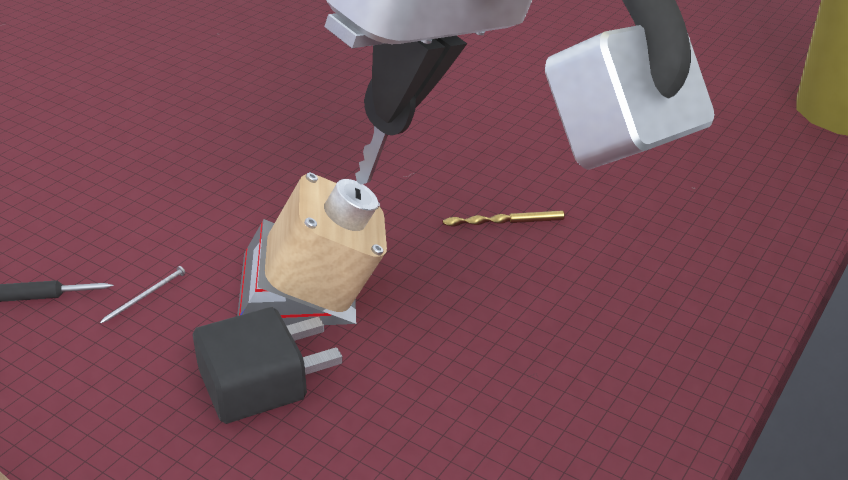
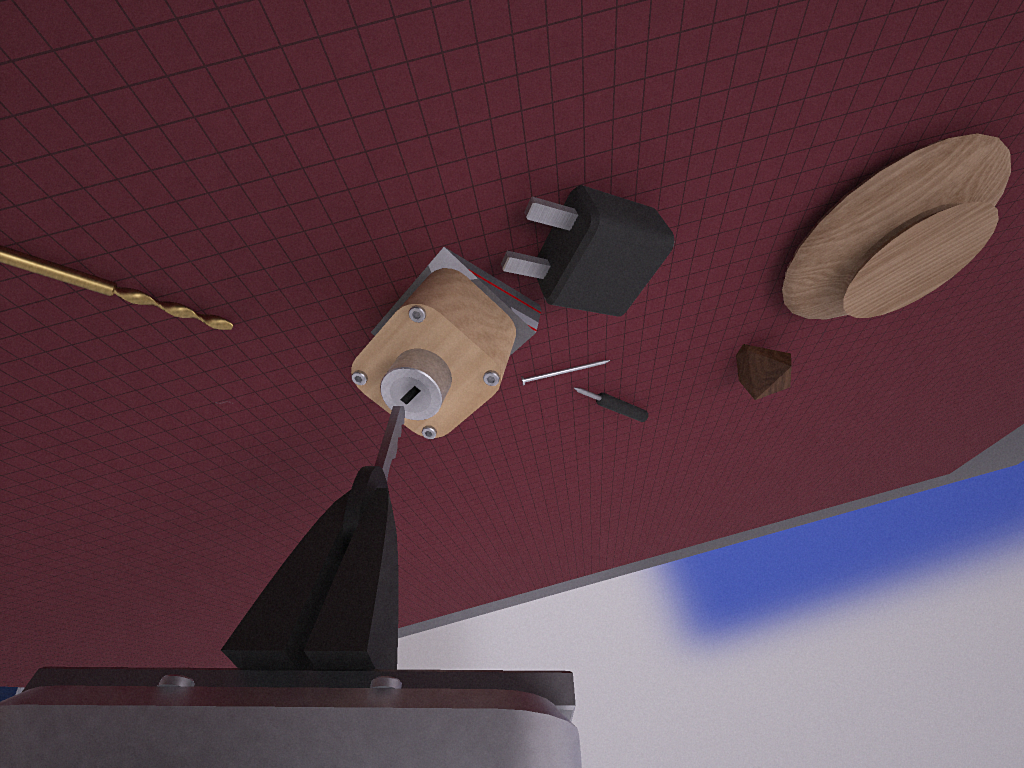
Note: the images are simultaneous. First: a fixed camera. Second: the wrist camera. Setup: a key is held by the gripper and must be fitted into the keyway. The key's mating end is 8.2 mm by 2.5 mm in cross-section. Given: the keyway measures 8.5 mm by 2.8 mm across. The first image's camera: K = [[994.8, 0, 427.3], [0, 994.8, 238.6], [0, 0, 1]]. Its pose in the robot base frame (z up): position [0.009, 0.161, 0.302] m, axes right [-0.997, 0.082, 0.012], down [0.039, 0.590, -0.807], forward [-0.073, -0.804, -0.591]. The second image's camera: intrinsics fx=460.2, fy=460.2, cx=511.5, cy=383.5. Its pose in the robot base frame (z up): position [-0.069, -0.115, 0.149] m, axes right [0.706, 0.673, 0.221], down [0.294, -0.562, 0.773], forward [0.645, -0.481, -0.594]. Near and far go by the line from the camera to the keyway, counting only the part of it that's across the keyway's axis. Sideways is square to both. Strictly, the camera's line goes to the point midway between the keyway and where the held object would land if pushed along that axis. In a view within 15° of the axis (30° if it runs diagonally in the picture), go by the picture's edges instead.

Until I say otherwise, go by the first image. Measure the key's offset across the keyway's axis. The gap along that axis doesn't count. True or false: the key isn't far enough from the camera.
False
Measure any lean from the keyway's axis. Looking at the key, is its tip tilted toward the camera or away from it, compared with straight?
away
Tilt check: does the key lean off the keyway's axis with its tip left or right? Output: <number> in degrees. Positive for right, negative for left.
10
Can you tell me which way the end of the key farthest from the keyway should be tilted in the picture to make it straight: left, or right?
Right
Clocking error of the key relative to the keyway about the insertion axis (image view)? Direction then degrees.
CCW 42 deg
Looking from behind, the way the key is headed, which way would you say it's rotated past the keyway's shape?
Counterclockwise.
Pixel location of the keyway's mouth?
[358, 194]
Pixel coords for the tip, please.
[360, 182]
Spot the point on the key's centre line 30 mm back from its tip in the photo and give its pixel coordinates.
[380, 127]
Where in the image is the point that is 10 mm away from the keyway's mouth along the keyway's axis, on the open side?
[368, 177]
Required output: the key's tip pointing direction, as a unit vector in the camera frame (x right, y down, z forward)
[-0.33, 0.77, 0.55]
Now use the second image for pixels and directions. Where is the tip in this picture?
[400, 409]
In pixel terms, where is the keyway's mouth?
[410, 395]
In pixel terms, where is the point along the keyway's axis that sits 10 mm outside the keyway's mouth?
[399, 412]
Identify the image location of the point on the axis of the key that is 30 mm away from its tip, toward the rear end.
[379, 481]
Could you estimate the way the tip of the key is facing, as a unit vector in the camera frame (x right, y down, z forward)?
[0.01, -0.63, 0.78]
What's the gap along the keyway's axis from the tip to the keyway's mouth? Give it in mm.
3.5 mm
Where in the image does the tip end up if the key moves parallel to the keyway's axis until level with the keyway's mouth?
[404, 403]
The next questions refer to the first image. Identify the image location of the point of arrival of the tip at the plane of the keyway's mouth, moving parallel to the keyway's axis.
[356, 188]
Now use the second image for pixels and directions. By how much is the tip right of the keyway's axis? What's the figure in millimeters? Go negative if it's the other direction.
-0.4
